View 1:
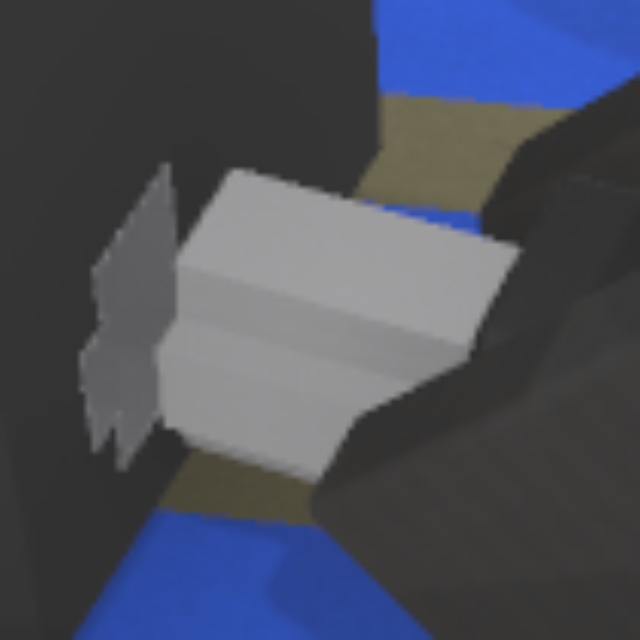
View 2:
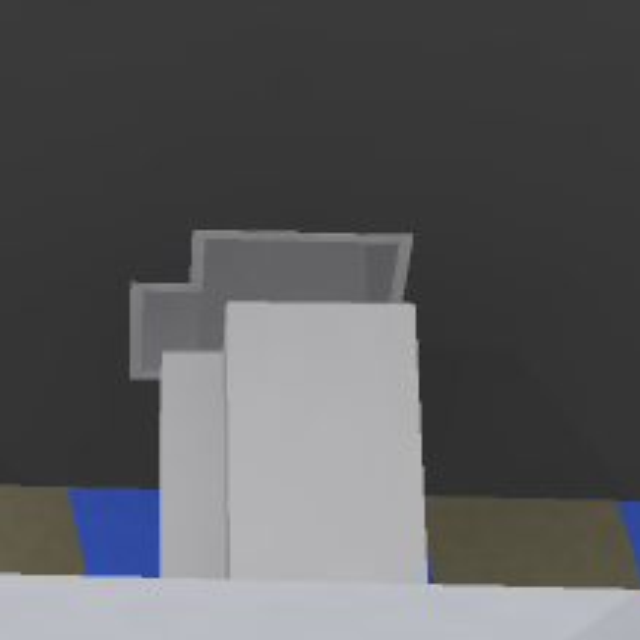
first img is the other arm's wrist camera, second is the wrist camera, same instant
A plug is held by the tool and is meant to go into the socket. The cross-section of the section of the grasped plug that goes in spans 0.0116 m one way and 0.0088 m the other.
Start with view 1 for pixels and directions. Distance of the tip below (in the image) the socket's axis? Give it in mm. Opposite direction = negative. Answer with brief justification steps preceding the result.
Tip at (204, 306), socket at (144, 319)
Gap along the axis ≈ 3.0 mm
Pushed straight in, it lands at (146, 291)
Its miss has a component of 27.6 px up in the image
Scale that way ≈ 21.74 px/mm
Offset = 27.6 / 21.74 = 1.3 mm
Answer: -1.3
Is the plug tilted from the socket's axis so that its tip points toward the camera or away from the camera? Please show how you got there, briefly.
If it were straight, the plug would be seen about 69° from end-on
It's seen about 72° from end-on
Its tail end leans 72 - 69 = 3° away from the camera, so its tip points toward the camera
Answer: toward
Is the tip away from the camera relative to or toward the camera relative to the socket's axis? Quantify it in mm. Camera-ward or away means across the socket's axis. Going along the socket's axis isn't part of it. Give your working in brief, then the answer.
View 1: tip at (204, 306), socket at (144, 319)
View 2: tip at (309, 382), socket at (291, 335)
Let g be the gap along the axis, d the offset away from view 1's camera, and s the offset downward in view 1
s ≈ -1.3 mm
In view 1 it looks 2.5 mm out along the axis: 0.93 g + 0.37 d = 2.5
In view 2 it looks 0.6 mm across the axis (right is positive): 0.63 d - 0.78 s = 0.6
Solving: g = 2.9 mm, d = -0.7 mm
Answer: toward, 0.7 mm
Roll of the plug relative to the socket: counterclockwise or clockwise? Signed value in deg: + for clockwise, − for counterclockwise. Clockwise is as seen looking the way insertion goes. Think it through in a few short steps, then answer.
Across its tip, its midline runs from (165, 370) to (242, 245)
Matched to the socket, that would run from (165, 370) to (242, 245)
So it's rolled about 0°
Answer: 0
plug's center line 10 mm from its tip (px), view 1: (407, 365)
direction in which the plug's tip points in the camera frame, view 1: [-0.93, -0.31, 0.22]
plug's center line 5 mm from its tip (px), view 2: (312, 502)
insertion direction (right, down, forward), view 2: [0.02, -0.90, 0.44]
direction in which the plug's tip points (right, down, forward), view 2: [0.00, -0.92, 0.40]
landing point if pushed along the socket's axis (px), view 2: (308, 316)
